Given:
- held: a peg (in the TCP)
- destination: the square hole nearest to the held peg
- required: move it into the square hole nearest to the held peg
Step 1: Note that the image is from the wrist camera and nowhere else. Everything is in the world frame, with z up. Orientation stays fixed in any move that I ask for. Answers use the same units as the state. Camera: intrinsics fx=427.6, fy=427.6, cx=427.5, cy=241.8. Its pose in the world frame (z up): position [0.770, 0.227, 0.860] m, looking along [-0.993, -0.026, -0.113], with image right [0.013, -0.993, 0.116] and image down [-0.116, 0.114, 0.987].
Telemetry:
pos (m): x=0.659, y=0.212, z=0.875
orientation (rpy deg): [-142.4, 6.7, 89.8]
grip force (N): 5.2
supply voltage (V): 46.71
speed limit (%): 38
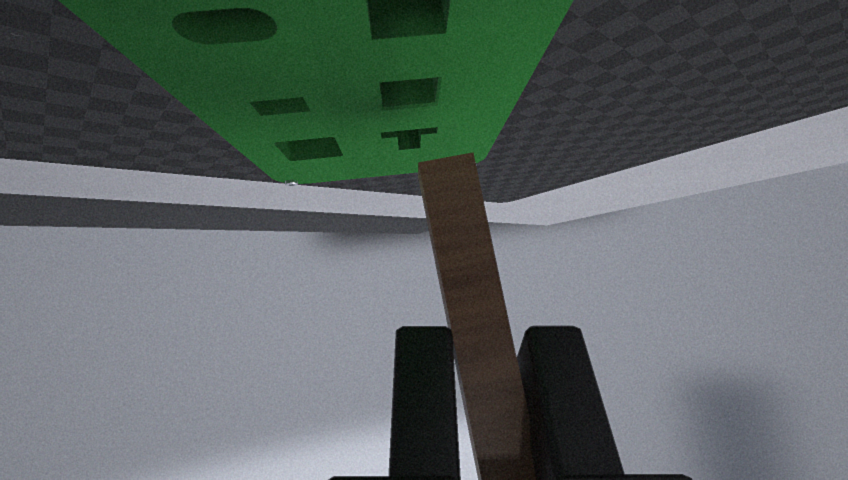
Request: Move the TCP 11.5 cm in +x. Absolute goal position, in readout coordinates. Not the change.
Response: x=0.774, y=0.212, z=0.875
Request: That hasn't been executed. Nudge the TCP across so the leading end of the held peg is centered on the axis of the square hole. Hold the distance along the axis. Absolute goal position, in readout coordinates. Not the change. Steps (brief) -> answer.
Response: Now at x=0.659, y=0.212, z=0.875
Move by x=0.006, y=0.007, z=0.000
x: 0.659 + 0.006 = 0.665
y: 0.212 + 0.007 = 0.219
z: 0.875 + 0.000 = 0.875
Answer: x=0.665, y=0.219, z=0.875
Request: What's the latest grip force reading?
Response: 5.2 N
